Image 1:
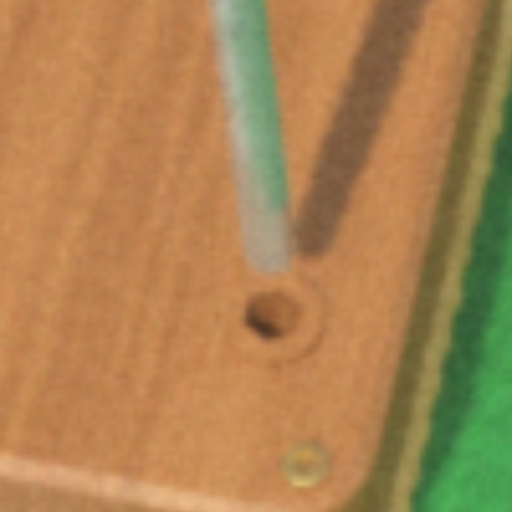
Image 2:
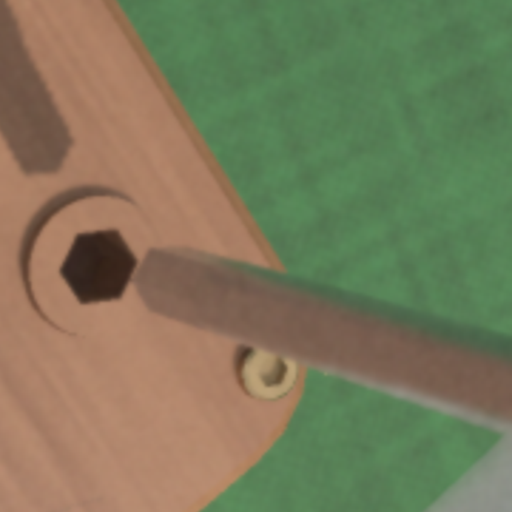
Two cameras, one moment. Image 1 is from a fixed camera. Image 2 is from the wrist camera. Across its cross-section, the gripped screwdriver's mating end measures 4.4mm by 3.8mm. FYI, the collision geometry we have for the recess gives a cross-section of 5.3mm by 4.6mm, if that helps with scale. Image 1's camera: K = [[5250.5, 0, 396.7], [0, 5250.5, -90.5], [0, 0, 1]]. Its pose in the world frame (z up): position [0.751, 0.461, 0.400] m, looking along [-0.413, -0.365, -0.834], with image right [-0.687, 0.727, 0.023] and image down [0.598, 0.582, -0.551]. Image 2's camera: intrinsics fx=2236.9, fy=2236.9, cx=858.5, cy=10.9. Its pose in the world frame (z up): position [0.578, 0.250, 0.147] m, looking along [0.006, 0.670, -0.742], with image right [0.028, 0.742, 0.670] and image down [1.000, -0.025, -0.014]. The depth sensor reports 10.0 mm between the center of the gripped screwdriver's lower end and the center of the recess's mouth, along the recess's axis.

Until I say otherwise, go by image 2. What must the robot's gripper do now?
Tilt the gripped screwdriver's back end 3.0° toward the top of the picture and 3.1° away from the viewer, pivoting on its tip. Turn it 3.9° anticlockwise, as seen from its back end. Then slide it straight in.
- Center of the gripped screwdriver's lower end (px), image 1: x=271, y=255
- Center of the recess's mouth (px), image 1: x=272, y=314
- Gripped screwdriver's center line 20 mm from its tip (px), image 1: x=254, y=128
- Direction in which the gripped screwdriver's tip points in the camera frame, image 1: [0.05, 0.56, 0.82]
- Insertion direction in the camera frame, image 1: [-0.02, 0.55, 0.83]
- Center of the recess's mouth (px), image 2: x=99, y=266
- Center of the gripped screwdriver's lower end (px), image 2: x=165, y=277
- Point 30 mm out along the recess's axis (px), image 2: x=329, y=305
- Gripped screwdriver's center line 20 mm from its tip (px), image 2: x=305, y=321
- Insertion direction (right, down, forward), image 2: [-0.67, 0.01, 0.74]
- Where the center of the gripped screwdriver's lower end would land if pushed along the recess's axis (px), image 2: x=96, y=266
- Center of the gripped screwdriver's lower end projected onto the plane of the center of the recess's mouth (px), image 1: x=271, y=313
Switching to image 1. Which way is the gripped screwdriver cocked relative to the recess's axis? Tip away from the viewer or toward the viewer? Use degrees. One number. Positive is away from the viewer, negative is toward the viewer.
-1.1
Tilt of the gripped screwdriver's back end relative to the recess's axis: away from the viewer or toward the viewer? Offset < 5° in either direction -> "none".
none
